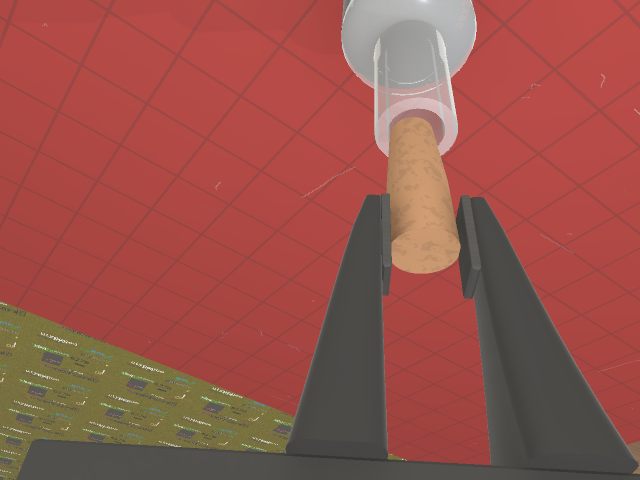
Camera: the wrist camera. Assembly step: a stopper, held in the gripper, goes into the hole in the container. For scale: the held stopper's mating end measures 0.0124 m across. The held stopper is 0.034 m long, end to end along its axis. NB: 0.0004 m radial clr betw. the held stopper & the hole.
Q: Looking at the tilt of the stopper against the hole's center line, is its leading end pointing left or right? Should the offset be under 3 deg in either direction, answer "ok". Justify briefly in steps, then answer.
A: Leading end at (411, 134)
30 mm back along its center line: (422, 234)
If it were straight, that would be at (418, 232)
The difference has a component of 3.5 px right
At about 5.39 px/mm, that's 3.5 / 5.39 = 0.6 mm
Its back end leans asin(0.6 / 30) = 1° that way, so its leading end points left
Answer: ok

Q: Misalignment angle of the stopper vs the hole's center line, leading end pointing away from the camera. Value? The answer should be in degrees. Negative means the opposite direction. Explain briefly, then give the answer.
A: If it were straight, the stopper would be seen about 38° from end-on
It's seen about 39° from end-on
Its back end leans 39 - 38 = 1° farther from the camera, so its leading end points closer to the camera
Answer: -1

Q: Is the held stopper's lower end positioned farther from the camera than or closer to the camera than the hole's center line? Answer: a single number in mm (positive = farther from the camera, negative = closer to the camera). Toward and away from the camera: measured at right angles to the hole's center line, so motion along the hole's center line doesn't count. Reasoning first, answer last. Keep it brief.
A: Leading end at (411, 134), hole at (415, 132)
Gap along the axis ≈ 3.8 mm
Pushed straight in, it lands at (410, 124)
Its miss has a component of 8.9 px closer to the camera
Scale that way ≈ 3.51 px/mm
Offset = 8.9 / 3.51 = 2.5 mm
Answer: -2.5

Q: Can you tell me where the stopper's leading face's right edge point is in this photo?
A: (432, 131)

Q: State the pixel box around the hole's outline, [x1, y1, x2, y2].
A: [387, 108, 445, 154]

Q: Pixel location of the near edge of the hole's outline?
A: (414, 108)

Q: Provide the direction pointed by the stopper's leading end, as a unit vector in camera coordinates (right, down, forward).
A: [0.05, -0.75, 0.66]

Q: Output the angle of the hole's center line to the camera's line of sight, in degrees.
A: 38 deg

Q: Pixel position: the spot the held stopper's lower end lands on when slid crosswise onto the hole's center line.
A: (416, 142)

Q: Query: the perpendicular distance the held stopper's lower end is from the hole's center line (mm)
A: 2.8 mm
